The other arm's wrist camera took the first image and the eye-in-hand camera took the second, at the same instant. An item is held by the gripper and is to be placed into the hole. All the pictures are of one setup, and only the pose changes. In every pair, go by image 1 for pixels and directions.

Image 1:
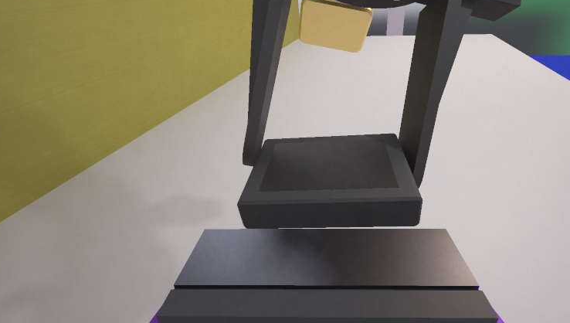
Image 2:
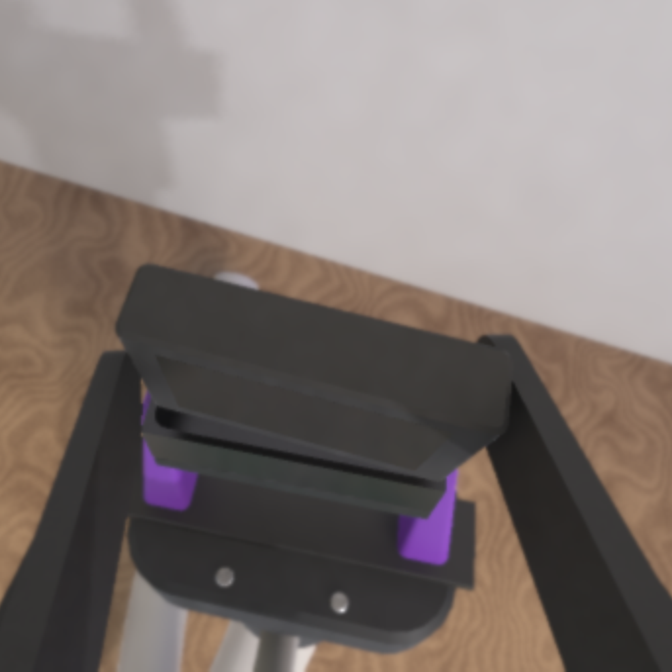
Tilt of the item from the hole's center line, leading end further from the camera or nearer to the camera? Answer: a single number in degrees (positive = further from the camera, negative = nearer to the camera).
6

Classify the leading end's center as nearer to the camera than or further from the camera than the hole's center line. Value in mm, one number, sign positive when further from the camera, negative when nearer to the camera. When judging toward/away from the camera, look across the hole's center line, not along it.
-3.2

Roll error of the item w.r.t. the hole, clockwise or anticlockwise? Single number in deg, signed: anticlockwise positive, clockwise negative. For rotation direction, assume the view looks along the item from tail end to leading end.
-4

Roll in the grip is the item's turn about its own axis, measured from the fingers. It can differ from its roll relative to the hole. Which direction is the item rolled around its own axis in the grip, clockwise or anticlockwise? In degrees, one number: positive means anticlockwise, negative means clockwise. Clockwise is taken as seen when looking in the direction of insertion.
-17

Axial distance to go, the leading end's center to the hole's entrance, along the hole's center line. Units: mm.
12.4 mm

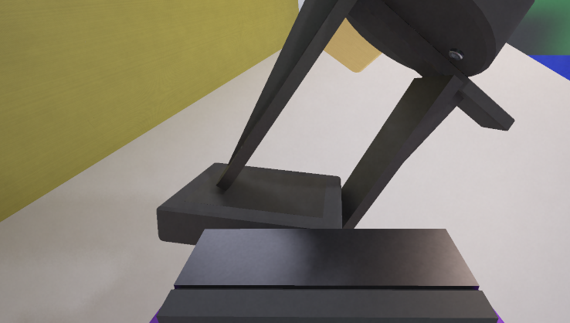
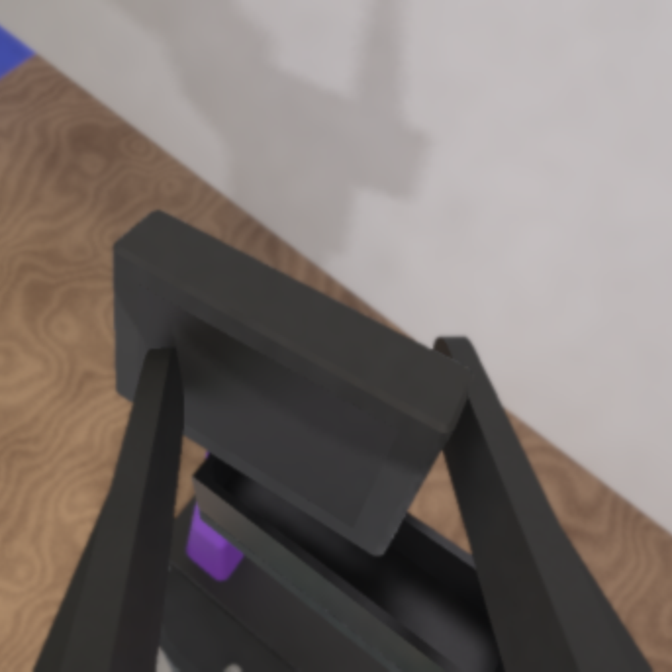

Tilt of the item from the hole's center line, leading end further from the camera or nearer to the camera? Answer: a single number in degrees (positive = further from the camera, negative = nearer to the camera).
-8

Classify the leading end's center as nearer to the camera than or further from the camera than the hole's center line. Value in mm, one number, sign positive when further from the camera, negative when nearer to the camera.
4.7

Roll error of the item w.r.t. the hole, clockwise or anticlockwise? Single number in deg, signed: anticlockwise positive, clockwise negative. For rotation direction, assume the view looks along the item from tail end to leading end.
6

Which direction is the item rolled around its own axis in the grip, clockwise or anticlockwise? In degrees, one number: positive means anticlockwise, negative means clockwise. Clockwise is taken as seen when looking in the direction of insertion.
-31

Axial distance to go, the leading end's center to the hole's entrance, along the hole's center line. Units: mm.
7.1 mm

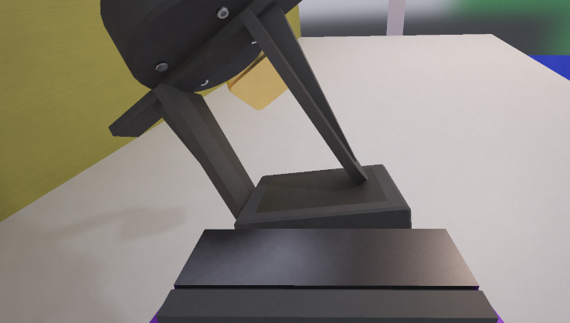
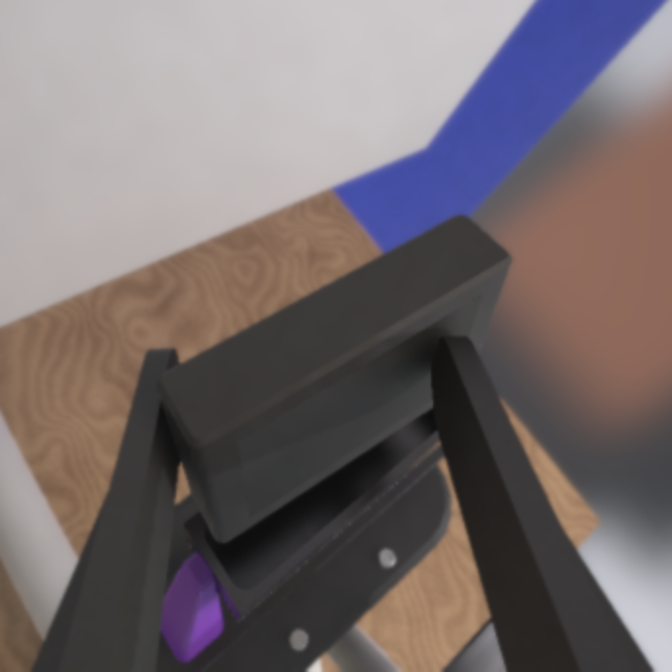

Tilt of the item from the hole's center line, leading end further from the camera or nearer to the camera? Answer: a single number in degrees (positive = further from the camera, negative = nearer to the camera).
-9

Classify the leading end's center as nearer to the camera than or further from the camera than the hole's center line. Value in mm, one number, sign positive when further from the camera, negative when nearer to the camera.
3.2

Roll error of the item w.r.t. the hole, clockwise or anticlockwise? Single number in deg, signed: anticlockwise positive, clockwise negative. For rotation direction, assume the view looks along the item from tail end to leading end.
-6

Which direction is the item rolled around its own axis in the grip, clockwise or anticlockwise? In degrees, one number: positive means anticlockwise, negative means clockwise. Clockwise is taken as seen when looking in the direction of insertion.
30

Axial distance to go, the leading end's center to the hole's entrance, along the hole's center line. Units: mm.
12.1 mm

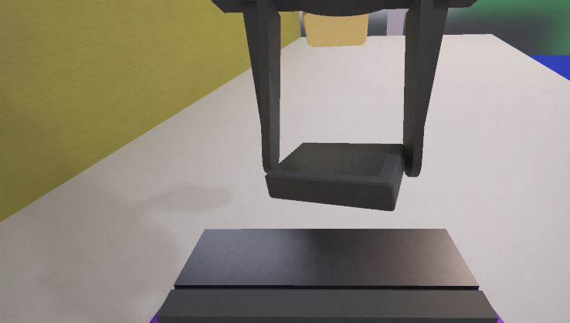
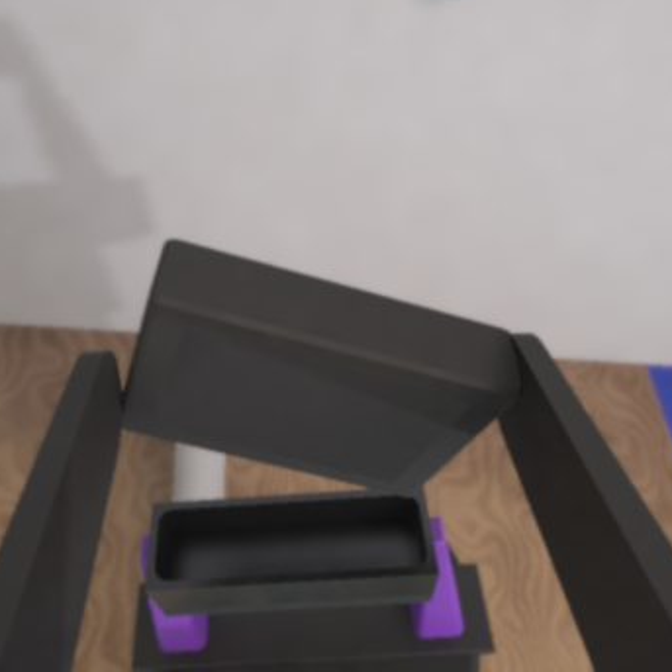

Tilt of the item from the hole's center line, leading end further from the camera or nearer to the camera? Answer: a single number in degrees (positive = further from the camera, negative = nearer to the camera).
-1

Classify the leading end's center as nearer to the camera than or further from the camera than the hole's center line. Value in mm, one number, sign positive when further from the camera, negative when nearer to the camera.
6.4

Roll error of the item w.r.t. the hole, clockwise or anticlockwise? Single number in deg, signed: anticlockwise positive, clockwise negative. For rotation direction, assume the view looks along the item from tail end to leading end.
-8

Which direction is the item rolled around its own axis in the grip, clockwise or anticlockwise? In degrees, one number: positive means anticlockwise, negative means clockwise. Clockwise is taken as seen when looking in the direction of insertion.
-8

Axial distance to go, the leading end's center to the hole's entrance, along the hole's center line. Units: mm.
38.4 mm
